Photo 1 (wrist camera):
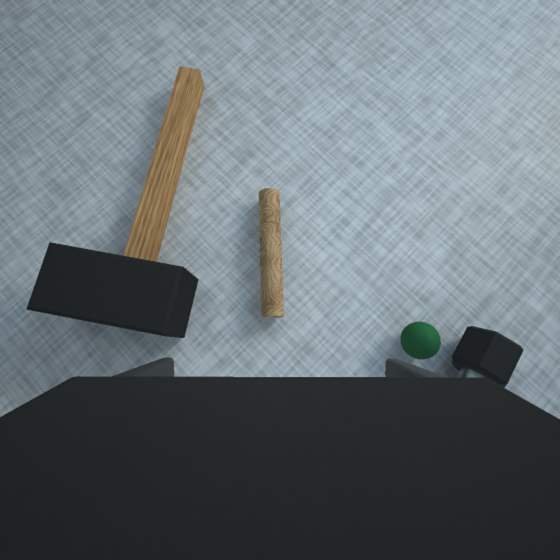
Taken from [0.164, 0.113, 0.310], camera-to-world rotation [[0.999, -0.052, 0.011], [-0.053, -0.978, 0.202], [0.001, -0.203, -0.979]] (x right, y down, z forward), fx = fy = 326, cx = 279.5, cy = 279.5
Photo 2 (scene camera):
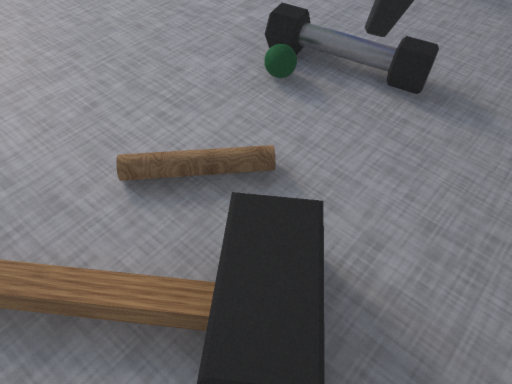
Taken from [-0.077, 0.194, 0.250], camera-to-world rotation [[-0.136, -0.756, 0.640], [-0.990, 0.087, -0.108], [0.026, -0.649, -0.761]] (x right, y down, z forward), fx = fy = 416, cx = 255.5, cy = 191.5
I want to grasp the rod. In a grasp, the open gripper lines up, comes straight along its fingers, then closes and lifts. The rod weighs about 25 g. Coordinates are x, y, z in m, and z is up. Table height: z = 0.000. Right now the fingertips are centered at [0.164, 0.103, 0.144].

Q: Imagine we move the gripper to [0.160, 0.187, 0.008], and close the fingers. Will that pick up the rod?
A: Yes.

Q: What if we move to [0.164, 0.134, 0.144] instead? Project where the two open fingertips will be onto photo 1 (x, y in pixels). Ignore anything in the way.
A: [174, 305] and [378, 306]

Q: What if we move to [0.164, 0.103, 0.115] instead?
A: [190, 365] and [369, 365]

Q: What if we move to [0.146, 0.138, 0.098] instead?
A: [170, 308] and [329, 309]

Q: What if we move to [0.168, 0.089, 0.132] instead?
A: [188, 393] and [387, 393]

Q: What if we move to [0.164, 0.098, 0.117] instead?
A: [189, 374] and [371, 375]

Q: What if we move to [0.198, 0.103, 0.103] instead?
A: [251, 360] and [419, 361]

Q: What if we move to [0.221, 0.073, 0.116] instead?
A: [290, 413] and [476, 413]

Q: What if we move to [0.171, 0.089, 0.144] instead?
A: [189, 396] and [403, 396]
